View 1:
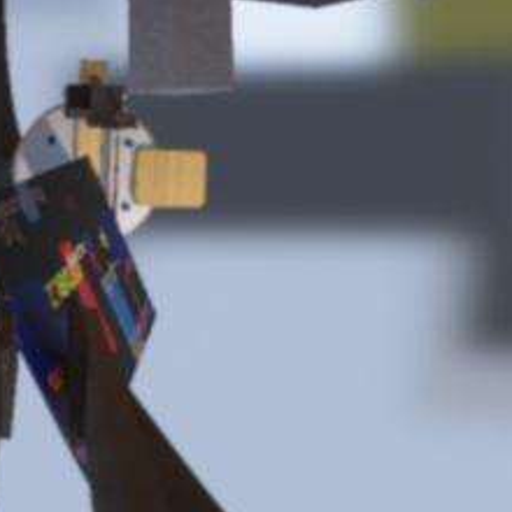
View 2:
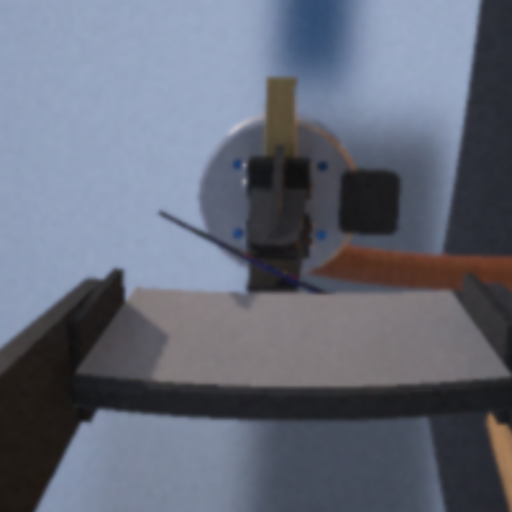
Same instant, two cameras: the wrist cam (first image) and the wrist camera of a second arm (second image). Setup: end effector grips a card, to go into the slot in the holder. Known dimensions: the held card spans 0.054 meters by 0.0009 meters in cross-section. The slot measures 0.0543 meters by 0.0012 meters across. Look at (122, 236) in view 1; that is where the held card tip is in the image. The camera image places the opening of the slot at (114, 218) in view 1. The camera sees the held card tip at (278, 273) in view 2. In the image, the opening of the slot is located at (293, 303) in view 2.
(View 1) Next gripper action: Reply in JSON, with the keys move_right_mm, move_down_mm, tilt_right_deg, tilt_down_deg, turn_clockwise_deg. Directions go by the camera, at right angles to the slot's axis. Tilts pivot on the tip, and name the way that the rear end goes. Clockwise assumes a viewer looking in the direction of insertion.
{"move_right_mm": -0.9, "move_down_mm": -3.0, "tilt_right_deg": 18, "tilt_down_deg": -1, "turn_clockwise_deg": 26}
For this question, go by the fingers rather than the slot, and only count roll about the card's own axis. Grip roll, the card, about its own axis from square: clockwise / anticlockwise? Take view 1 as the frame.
Anticlockwise
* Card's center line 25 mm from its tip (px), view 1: (104, 258)
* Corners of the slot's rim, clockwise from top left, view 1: (115, 137), (119, 137), (112, 294), (108, 294)
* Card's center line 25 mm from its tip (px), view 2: (277, 272)
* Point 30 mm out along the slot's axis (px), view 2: (293, 255)
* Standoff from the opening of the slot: 13.4 mm
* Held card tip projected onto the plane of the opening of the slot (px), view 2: (276, 297)
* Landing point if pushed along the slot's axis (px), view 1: (117, 227)
